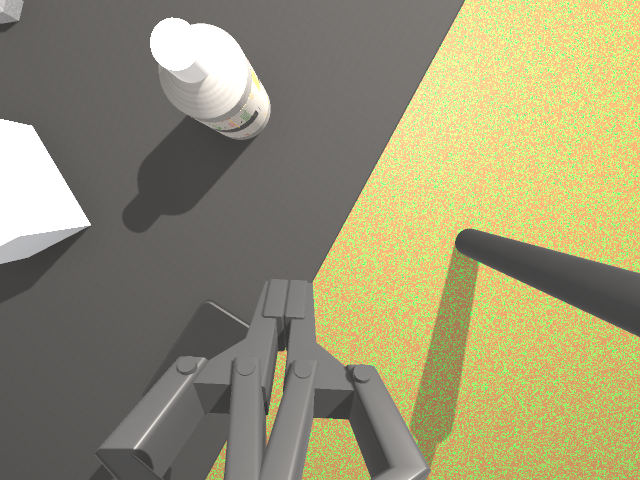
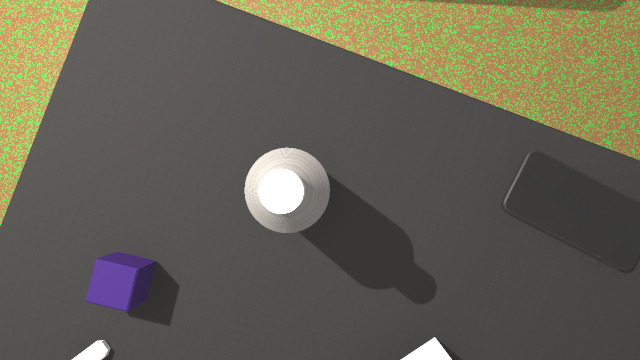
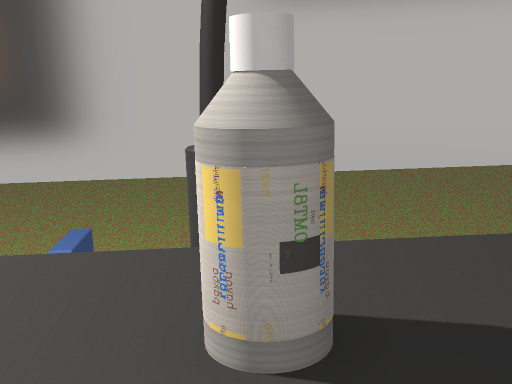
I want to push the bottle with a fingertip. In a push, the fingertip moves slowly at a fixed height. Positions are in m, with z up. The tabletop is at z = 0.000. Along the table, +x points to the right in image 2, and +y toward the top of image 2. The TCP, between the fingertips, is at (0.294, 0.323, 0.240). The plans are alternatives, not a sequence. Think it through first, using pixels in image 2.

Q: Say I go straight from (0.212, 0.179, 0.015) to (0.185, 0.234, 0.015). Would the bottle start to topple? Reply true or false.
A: Center of mass: (291, 189)
Path: (324, 248) to (295, 191)
The push is 0.015 m up, and the edge of the base is 0.031 m past the center of mass.
Tipping takes table friction over about 2.1, and most tables have less.
Answer: false

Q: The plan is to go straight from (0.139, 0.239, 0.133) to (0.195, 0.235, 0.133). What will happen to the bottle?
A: Center of mass: (291, 189)
Path: (214, 186) to (299, 192)
The push is 0.133 m up, and the edge of the base is 0.031 m past the center of mass.
Tipping takes table friction over about 0.2, and most tables have more.
Answer: It starts to tip over.
